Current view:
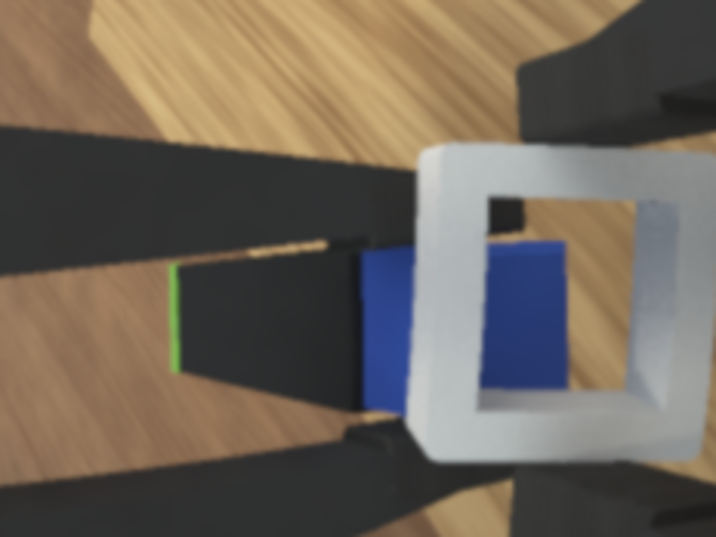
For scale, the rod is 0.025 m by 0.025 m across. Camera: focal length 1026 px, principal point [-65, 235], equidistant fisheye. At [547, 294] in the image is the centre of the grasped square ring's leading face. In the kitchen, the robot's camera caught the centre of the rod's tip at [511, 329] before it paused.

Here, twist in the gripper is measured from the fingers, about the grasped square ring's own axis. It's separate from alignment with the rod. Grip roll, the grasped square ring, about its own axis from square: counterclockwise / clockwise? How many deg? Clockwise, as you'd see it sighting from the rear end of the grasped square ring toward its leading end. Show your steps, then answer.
Across its leading end, its midline runs from [535, 434] to [551, 152]
Square in the fingers, that would run from [539, 434] to [547, 152]
So it's rolled about 1° clockwise
Final answer: 1° clockwise
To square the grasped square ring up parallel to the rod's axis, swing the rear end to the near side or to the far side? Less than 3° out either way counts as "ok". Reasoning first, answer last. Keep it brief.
If it were straight, the grasped square ring would be seen about 37° from end-on
It's seen about 18° from end-on
Its rear end leans 37 - 18 = 19° to the near side, so its leading end points to the far side
Final answer: Far side
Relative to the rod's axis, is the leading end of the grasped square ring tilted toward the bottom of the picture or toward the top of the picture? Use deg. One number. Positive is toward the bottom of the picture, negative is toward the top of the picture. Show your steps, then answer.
Leading end at [547, 294]
10 mm back along its center line: [568, 302]
If it were straight, that would be at [591, 294]
The difference has a component of 8.7 px toward the bottom of the picture
At about 7.93 px/mm, that's 8.7 / 7.93 = 1.1 mm
Its rear end leans asin(1.1 / 10) = 6° that way, so its leading end points toward the top of the picture
Final answer: -6
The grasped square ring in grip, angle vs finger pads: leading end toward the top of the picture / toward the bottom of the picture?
Up
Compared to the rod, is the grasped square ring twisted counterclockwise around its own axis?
No
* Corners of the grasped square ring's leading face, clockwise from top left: [418, 147], [674, 157], [657, 434], [404, 432]
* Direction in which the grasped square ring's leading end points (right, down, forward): [0.29, -0.04, 0.96]
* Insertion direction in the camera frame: [-0.05, 0.06, 1.00]
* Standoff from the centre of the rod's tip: 8.4 mm
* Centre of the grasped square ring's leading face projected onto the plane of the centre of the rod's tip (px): [513, 295]
